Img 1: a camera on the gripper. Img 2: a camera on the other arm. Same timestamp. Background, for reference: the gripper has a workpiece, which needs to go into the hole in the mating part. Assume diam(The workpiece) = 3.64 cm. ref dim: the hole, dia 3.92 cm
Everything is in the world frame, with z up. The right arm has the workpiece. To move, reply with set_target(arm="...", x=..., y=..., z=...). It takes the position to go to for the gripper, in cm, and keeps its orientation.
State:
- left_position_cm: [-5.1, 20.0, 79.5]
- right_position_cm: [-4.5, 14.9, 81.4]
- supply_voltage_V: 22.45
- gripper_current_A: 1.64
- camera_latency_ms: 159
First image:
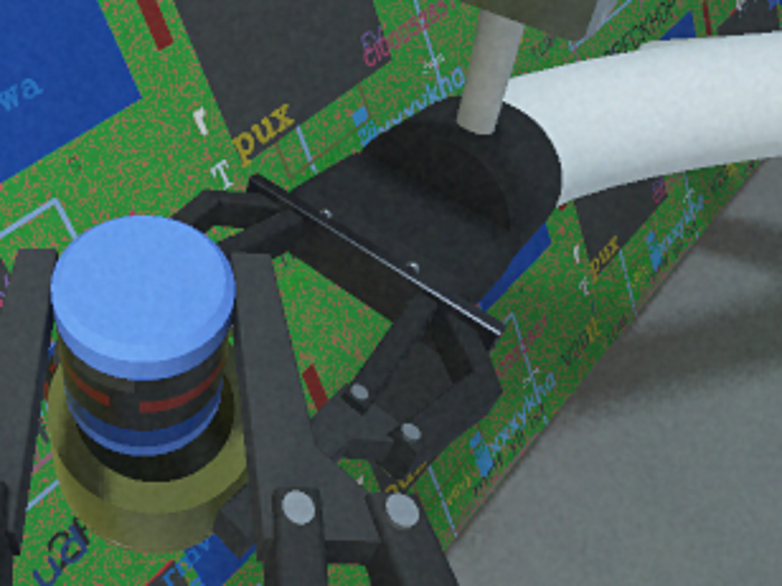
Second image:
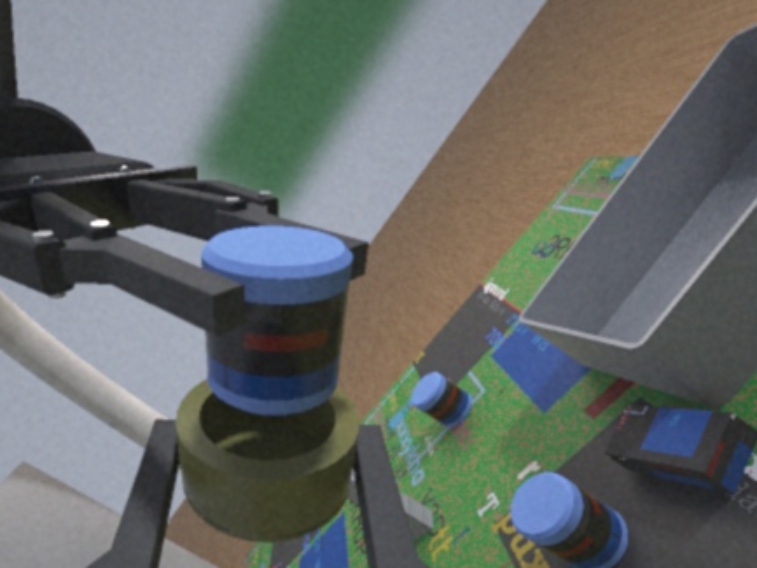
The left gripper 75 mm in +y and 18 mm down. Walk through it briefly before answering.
Now at [-5.1, 20.0, 79.5]
Move by [0.0, 7.5, -1.8]
x: -5.1 + 0.0 = -5.1
y: 20.0 + 7.5 = 27.5
z: 79.5 - 1.8 = 77.7
Answer: set_target(arm="left", x=-5.1, y=27.5, z=77.7)
